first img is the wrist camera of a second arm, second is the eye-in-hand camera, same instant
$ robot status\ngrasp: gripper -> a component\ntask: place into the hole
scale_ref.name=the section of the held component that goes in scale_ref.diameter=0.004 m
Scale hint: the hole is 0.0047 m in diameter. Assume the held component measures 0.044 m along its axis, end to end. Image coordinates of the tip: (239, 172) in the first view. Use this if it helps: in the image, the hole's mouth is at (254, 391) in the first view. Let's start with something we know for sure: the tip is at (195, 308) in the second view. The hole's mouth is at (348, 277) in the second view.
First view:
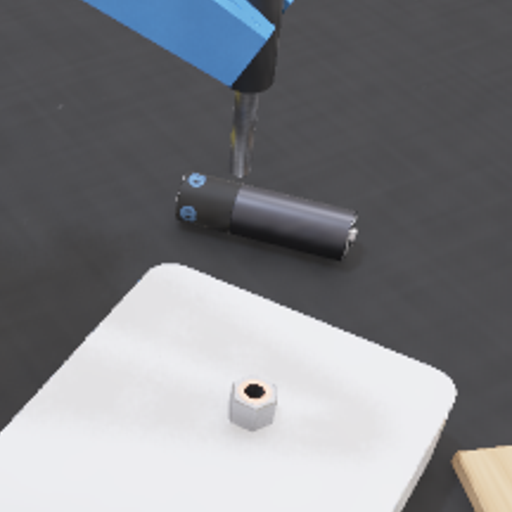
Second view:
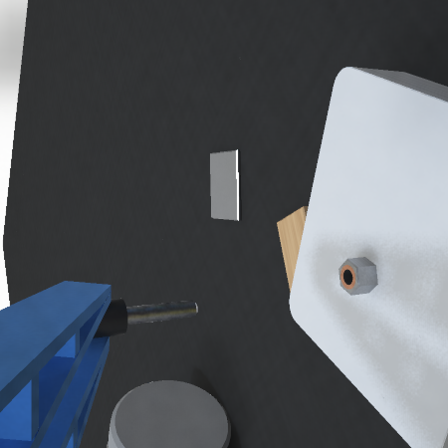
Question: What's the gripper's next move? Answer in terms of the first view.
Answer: Shift the component 10.1 mm right and 1.1 mm closer to the camera. Then push it straight in.
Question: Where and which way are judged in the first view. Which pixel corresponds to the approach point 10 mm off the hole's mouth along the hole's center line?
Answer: (261, 358)
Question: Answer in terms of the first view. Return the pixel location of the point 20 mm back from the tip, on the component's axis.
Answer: (250, 68)
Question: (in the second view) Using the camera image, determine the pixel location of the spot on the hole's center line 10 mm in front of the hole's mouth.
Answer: (320, 280)
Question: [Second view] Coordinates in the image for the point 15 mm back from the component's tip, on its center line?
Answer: (134, 315)
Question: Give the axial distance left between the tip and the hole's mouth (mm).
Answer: 53.3
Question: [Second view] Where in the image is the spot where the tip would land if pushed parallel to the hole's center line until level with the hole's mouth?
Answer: (369, 286)
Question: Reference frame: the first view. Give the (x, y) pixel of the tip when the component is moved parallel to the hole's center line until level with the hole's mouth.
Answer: (209, 380)
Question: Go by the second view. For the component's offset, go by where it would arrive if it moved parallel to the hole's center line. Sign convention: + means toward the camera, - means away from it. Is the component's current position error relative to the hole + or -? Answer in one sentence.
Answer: The error is +.
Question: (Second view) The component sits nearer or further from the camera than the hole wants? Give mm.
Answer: Nearer, 9.6 mm.
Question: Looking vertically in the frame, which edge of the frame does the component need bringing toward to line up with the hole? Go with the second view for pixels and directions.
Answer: The top edge
